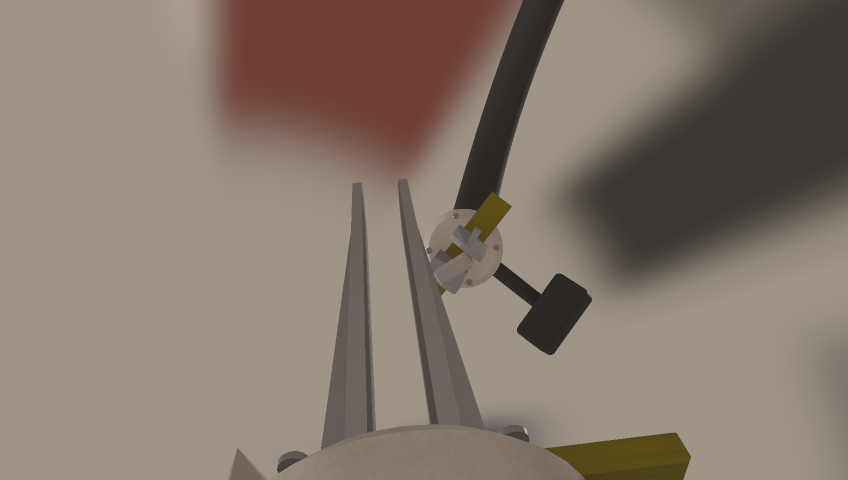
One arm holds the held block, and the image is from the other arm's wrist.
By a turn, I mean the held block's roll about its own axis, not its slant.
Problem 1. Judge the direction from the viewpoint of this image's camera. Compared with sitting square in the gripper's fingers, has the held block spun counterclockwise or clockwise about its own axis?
clockwise
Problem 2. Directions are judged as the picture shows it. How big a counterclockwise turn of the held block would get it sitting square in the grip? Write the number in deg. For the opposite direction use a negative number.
+19
